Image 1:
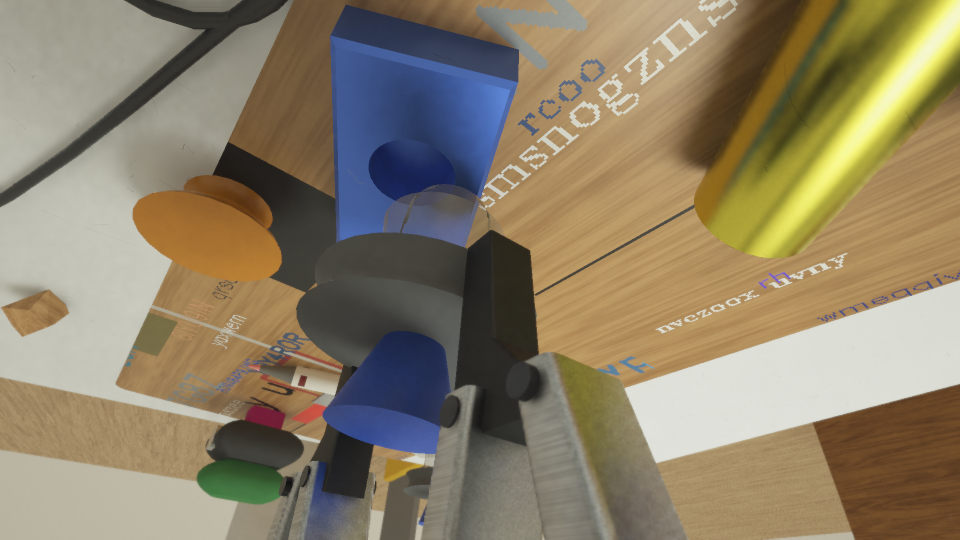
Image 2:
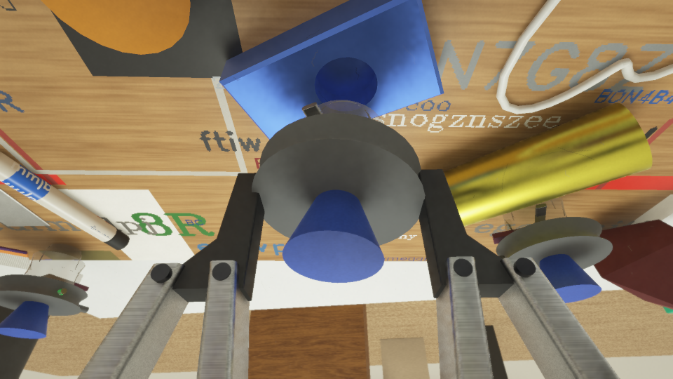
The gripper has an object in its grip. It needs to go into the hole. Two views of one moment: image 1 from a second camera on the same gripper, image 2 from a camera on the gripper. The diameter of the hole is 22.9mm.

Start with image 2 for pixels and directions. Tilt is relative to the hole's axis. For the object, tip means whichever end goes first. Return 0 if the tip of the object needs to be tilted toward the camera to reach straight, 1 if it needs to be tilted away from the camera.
0
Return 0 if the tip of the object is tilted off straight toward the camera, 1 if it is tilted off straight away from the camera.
1
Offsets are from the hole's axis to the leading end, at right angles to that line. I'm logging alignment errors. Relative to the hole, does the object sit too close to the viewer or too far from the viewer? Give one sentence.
It sits too far from the viewer.
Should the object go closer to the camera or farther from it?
Closer
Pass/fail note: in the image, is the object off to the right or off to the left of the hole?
Off to the left
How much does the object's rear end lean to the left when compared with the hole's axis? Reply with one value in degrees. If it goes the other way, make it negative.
4
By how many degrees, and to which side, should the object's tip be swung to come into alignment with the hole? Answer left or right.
4 degrees, left
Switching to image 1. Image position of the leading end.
[451, 210]
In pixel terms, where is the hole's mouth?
[412, 175]
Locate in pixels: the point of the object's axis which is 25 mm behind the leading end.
[431, 285]
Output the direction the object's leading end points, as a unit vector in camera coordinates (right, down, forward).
[0.17, -0.80, 0.58]
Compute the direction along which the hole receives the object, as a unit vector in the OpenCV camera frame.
[0.06, -0.80, 0.60]
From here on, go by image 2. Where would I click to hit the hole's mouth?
[345, 86]
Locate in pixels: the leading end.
[343, 122]
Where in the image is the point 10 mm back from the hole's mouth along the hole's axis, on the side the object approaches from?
[346, 103]
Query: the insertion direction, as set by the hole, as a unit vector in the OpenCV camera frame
[-0.01, -0.79, 0.61]
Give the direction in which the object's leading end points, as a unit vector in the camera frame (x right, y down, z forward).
[0.06, -0.75, 0.66]
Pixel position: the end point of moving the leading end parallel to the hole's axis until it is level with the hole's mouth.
[343, 115]
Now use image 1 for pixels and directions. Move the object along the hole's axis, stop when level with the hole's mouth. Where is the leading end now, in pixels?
[453, 200]
